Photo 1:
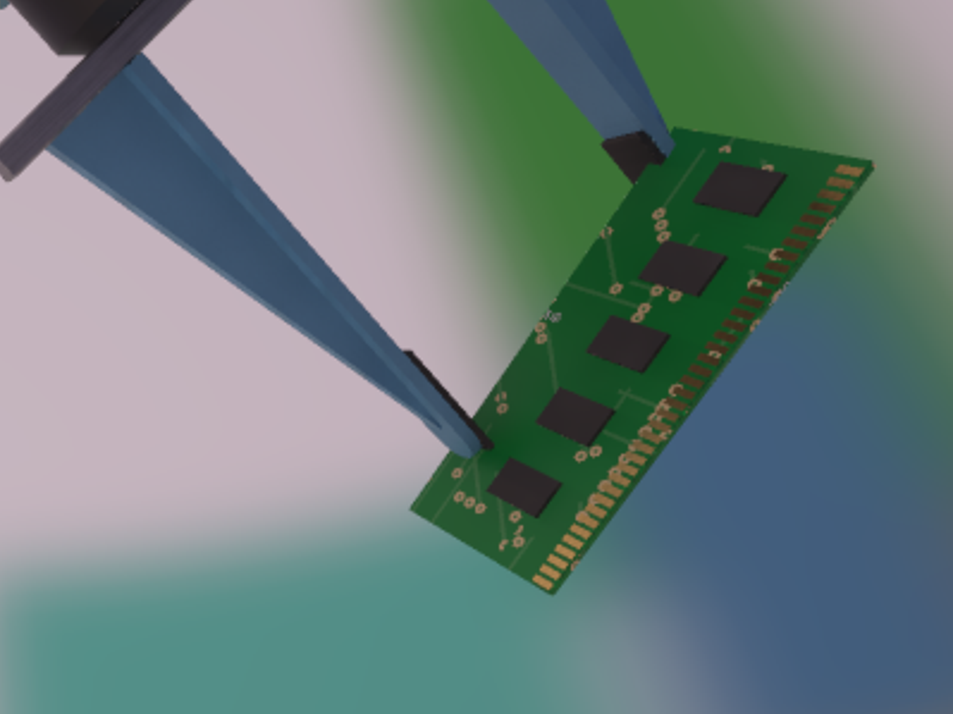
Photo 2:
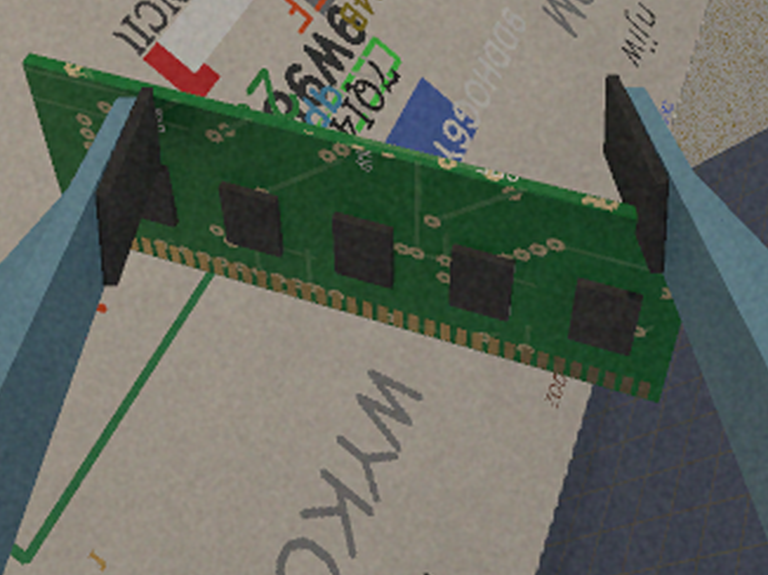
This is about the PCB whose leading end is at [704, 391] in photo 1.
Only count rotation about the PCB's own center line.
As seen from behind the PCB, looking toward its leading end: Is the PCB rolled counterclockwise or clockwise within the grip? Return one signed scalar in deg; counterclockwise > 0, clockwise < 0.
-19
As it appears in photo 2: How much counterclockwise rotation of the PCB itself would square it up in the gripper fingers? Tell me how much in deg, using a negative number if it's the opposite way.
19
